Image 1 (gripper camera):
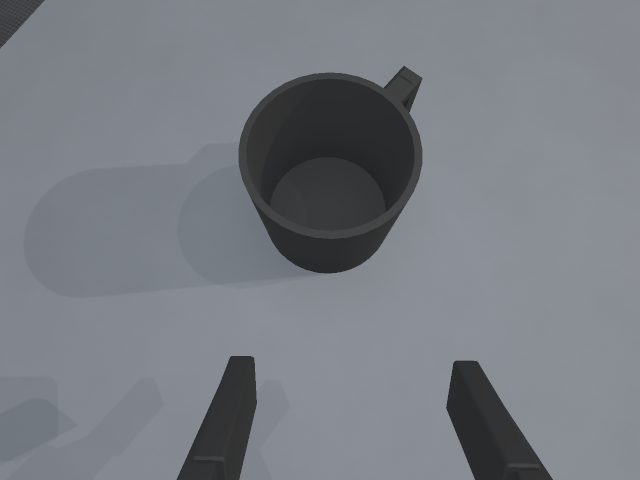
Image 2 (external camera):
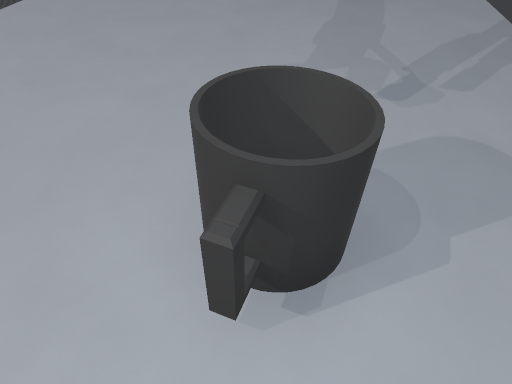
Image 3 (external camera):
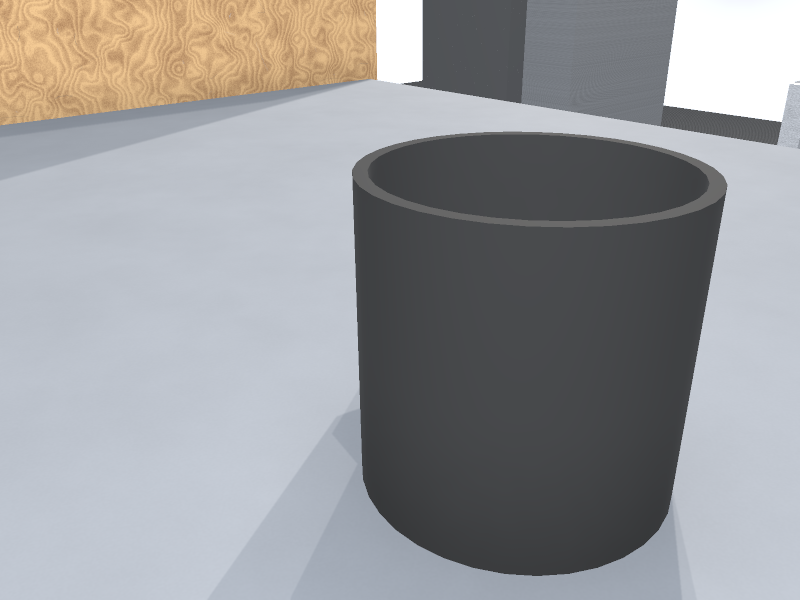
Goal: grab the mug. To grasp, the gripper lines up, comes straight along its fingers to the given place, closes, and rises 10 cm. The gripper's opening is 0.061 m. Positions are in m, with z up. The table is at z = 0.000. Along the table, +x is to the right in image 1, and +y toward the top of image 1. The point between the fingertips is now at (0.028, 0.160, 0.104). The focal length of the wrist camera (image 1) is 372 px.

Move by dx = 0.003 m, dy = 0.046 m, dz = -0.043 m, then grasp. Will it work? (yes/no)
no

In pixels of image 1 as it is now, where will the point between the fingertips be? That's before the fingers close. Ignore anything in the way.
(348, 266)

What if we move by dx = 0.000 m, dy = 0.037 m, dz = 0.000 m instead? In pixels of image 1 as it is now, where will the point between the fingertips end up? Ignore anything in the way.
(349, 266)

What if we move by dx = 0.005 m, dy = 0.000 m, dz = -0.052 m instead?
(355, 370)
